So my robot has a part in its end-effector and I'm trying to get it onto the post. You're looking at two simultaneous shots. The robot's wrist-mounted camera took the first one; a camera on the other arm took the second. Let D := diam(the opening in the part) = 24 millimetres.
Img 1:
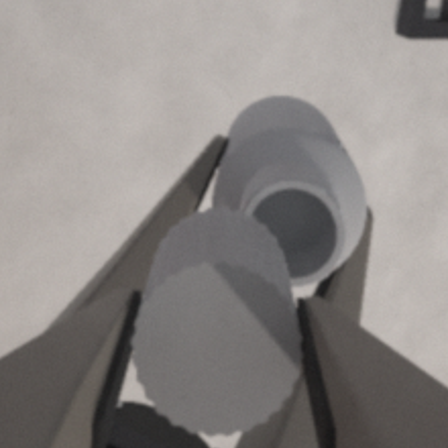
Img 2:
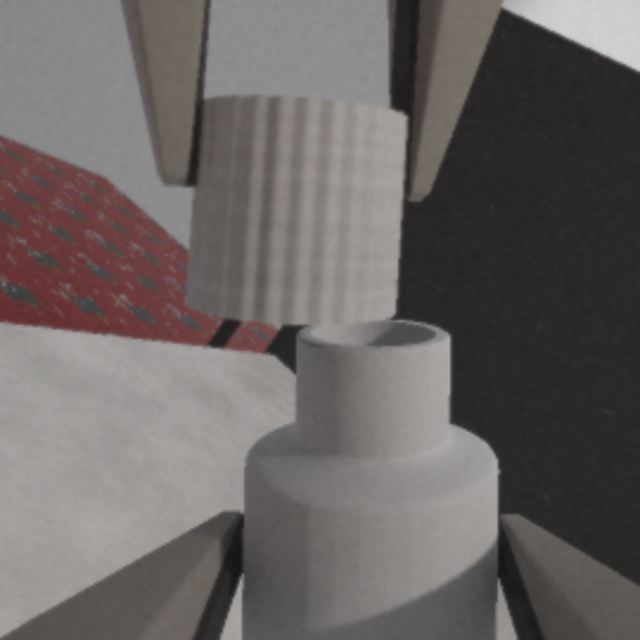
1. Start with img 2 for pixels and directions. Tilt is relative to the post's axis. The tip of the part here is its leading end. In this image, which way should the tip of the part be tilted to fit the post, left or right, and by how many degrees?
Right, 3 degrees

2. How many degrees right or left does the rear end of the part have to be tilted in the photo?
3° left.

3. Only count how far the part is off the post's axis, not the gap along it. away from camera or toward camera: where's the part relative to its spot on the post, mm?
toward camera, 11.9 mm

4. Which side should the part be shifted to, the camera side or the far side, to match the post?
The far side, 11.9 mm.

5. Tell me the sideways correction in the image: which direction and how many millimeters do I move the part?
Right, 11.7 mm

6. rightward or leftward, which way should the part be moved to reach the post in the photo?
rightward

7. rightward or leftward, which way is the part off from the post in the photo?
leftward
